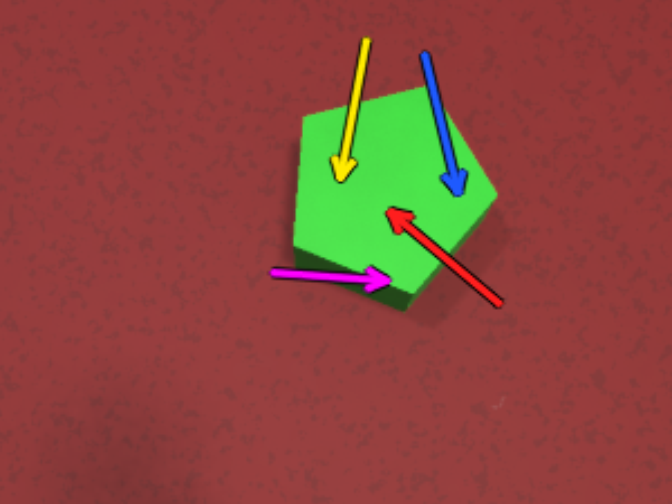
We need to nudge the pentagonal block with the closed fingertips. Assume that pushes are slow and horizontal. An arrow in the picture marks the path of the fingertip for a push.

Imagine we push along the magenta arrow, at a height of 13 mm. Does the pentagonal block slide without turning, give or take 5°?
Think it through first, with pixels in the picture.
The push goes from (273, 272) to (386, 280).
In the picture, it goes mostly right.
The center of mass is at (384, 201).
The push's line passes below the center of mass.
Pushing right, below the center of mass, turns it counterclockwise.
Answer: No.
